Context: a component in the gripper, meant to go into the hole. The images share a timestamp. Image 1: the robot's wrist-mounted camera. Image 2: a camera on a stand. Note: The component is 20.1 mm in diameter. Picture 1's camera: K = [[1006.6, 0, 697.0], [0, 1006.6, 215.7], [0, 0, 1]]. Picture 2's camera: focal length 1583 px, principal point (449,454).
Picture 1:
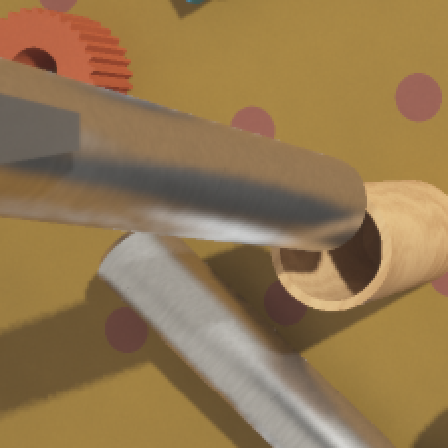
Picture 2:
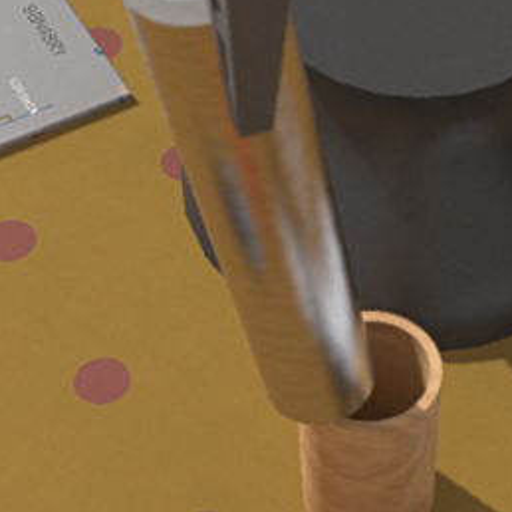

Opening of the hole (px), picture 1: (330,248)
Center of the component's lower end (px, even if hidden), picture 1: (326,204)
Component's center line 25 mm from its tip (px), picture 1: (258,190)
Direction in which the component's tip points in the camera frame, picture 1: [0.14, 0.09, 0.99]
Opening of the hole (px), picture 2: (369,369)
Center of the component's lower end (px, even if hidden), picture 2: (321,381)
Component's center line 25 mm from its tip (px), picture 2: (299,308)
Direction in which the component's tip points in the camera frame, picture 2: [0.07, 0.45, 0.89]
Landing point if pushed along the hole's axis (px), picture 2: (321,385)
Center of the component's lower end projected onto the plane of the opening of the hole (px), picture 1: (329,203)
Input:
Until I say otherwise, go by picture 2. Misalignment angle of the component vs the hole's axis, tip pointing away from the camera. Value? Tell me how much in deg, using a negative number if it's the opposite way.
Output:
5
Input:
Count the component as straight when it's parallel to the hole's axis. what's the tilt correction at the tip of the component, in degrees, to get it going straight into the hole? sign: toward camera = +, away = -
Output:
+5°
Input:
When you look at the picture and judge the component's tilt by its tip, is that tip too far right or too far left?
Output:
The tip is too far right.
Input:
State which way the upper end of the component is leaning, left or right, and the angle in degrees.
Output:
Left, 7 degrees
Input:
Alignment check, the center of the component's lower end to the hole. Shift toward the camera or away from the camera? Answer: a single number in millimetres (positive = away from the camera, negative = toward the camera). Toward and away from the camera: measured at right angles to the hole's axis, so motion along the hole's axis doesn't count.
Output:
3.4
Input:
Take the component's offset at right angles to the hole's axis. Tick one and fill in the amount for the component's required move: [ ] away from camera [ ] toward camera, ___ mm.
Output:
Away from camera, 3.4 mm
